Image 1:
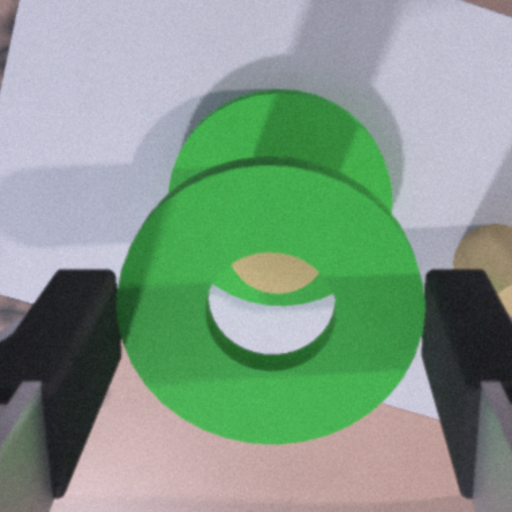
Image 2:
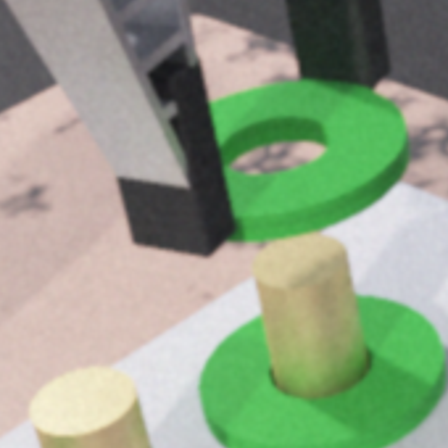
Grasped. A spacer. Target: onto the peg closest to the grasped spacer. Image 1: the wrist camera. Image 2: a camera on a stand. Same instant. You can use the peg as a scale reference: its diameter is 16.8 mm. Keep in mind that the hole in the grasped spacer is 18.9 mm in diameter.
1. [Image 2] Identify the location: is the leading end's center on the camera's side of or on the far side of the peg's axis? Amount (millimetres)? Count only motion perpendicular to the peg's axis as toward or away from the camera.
far side, 0.7 mm

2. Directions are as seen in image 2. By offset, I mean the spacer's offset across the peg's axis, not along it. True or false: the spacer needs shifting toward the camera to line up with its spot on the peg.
True

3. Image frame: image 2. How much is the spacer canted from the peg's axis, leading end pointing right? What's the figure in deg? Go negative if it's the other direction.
0

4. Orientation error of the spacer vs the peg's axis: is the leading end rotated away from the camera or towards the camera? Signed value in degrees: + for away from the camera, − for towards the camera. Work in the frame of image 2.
0

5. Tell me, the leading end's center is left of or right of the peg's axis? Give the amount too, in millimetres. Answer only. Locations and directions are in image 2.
left, 0.3 mm
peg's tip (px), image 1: (277, 248)
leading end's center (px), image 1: (271, 298)
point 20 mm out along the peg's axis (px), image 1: (273, 300)
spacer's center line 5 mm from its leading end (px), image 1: (270, 313)
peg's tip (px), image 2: (300, 260)
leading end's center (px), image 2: (280, 170)
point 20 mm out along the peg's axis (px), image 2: (280, 161)
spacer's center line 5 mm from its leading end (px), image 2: (275, 144)
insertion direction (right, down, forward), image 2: [0.12, 0.86, 0.49]
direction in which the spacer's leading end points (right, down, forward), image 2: [0.12, 0.86, 0.49]
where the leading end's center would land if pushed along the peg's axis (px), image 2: (297, 258)
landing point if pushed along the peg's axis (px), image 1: (275, 252)
